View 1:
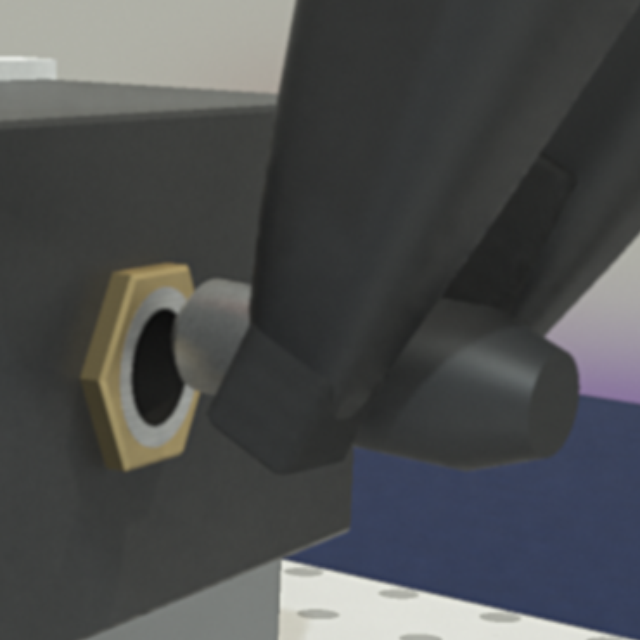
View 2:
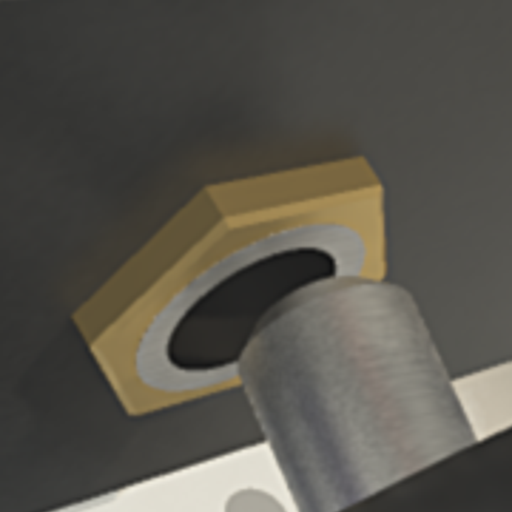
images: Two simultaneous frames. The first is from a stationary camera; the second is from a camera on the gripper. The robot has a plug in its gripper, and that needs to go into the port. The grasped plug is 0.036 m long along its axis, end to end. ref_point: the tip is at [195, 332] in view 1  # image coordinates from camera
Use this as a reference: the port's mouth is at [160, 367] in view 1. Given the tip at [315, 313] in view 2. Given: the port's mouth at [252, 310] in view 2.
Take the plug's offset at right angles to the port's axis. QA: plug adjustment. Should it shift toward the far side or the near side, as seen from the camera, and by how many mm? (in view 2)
Far side, 2 mm

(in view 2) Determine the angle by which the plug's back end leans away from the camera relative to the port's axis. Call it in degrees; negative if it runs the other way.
-1.8

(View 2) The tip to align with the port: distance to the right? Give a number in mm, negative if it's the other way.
-3

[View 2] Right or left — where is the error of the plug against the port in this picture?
Right
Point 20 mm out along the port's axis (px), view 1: [363, 390]
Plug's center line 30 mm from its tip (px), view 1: [488, 391]
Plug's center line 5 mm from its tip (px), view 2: [351, 394]
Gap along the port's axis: 3 mm
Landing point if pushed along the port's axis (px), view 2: [287, 270]
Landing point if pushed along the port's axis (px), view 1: [166, 329]

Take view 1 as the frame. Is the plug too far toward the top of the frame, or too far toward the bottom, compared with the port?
Too far toward the top

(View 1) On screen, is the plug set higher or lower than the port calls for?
higher
